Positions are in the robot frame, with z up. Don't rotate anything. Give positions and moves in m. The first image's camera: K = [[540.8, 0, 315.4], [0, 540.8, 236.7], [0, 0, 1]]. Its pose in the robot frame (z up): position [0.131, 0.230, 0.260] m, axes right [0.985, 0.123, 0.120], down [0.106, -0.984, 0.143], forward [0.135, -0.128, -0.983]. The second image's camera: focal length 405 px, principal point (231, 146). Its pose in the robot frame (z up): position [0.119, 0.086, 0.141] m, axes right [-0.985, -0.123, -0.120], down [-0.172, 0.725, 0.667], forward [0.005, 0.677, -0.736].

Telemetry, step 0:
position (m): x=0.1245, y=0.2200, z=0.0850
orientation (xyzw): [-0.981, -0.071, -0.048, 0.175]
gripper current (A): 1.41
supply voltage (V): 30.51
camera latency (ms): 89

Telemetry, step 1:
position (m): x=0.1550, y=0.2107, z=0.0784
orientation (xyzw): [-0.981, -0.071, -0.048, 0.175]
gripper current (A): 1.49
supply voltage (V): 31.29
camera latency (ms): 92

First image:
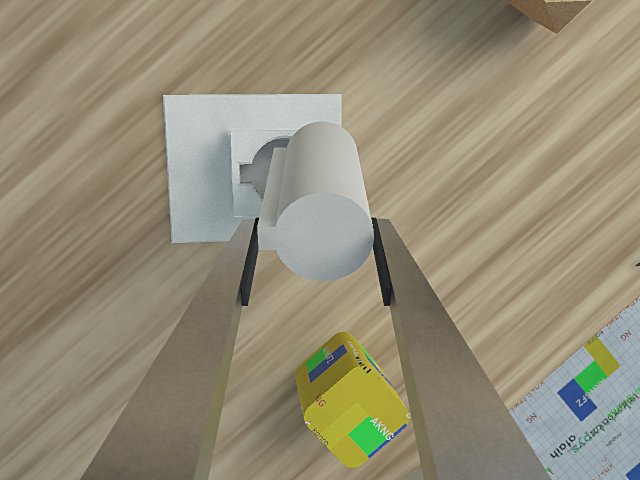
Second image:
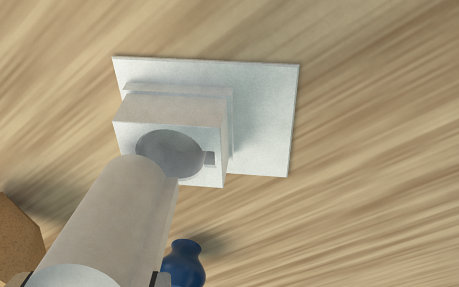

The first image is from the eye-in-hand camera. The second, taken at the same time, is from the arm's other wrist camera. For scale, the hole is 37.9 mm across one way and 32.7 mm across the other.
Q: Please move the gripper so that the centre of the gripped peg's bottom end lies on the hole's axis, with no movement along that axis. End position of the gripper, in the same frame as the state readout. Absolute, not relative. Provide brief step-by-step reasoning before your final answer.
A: Now at x=0.1550, y=0.2107, z=0.0784
Move by x=-0.0143, y=-0.0095, z=0.0000
x: 0.1550 - 0.0143 = 0.1407
y: 0.2107 - 0.0095 = 0.2012
z: 0.0784 + 0.0000 = 0.0784
Final answer: x=0.1407, y=0.2012, z=0.0784
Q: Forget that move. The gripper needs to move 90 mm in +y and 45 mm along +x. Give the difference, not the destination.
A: x=0.0450, y=0.0900, z=0.0000
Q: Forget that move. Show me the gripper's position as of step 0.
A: x=0.1245, y=0.2200, z=0.0850
